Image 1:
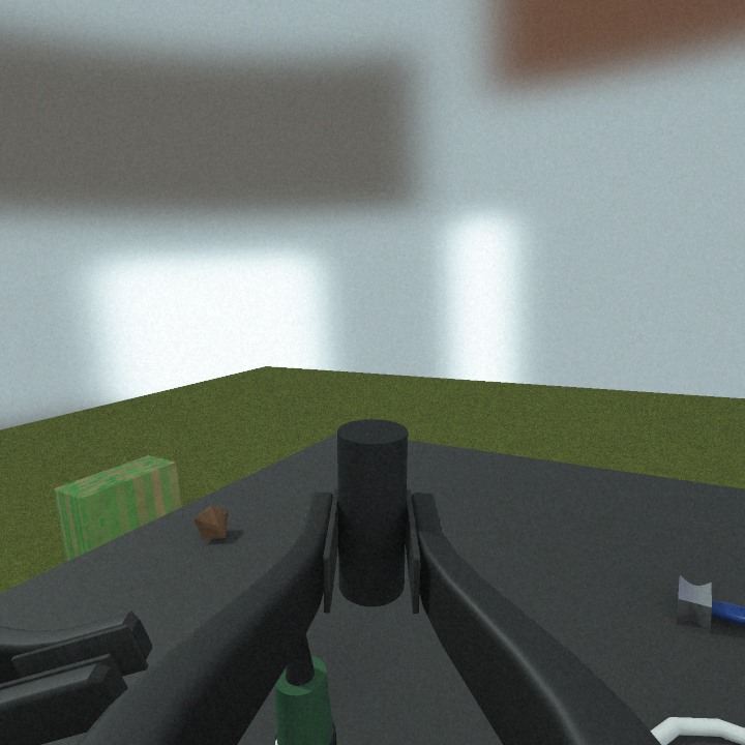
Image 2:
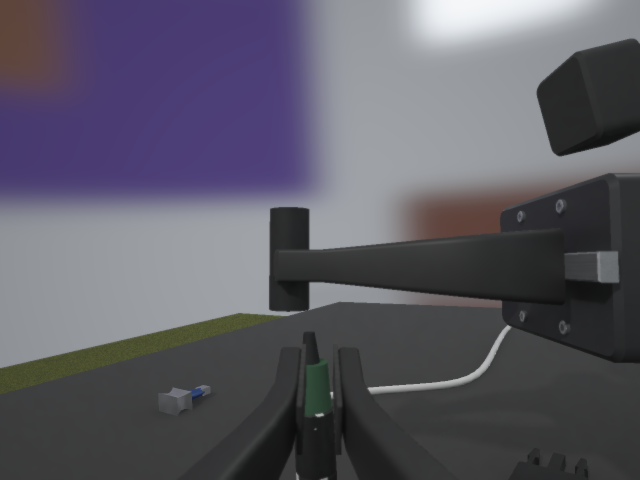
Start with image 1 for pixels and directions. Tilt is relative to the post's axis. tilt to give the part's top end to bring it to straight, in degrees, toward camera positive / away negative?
-3°
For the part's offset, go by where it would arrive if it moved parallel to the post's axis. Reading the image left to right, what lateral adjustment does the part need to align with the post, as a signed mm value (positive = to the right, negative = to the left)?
-18.4 mm
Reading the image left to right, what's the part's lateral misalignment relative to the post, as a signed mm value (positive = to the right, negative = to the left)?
+18.4 mm
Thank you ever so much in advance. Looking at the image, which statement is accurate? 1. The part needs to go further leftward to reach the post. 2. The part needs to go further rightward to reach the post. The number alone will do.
1
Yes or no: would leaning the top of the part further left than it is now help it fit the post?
yes
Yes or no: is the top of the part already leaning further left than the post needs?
no
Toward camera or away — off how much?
6.4 mm away from the camera.
